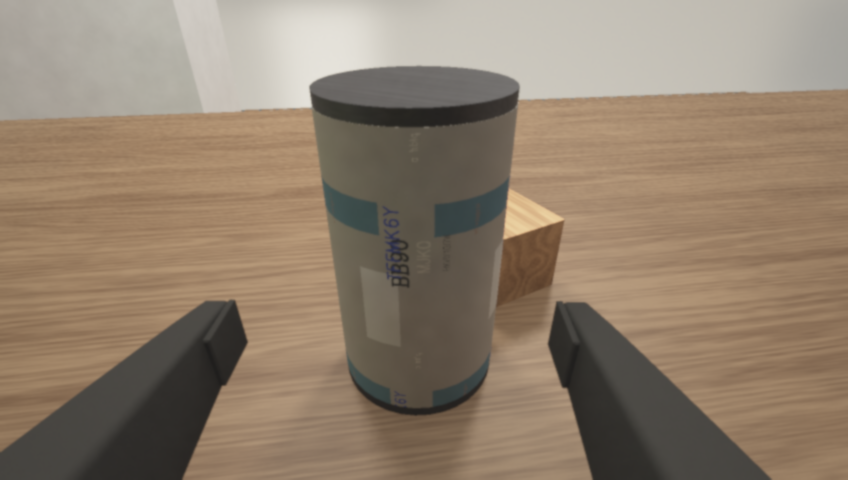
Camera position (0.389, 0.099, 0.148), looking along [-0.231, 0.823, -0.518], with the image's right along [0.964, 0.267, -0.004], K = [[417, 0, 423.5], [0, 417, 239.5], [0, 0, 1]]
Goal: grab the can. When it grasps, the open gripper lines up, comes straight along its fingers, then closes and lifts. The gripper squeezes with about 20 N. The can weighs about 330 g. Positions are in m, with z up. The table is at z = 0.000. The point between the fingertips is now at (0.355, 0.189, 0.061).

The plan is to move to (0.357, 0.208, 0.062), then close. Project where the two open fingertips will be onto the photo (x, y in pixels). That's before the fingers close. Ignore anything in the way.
(281, 282) and (559, 283)

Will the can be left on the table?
Yes.

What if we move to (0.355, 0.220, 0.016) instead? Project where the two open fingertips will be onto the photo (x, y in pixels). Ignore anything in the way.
(312, 353) and (535, 355)

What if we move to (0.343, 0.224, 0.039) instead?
(283, 300) and (513, 301)

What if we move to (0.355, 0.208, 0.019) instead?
(296, 369) and (535, 371)

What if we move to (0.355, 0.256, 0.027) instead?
(345, 283) and (542, 284)
